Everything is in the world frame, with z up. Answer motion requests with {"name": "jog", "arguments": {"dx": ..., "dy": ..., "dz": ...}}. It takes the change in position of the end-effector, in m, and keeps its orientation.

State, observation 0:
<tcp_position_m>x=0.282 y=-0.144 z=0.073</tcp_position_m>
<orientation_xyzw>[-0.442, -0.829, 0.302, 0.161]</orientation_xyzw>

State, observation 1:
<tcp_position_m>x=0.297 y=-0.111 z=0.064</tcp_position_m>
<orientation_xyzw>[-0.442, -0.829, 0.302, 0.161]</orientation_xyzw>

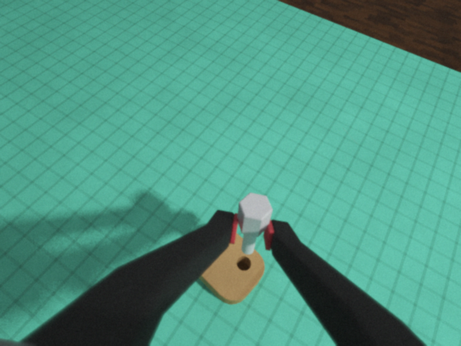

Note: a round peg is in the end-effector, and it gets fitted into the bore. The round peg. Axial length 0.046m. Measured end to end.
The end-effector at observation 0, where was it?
x=0.282 y=-0.144 z=0.073
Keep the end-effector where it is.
{"name": "jog", "arguments": {"dx": 0.000, "dy": 0.000, "dz": 0.000}}
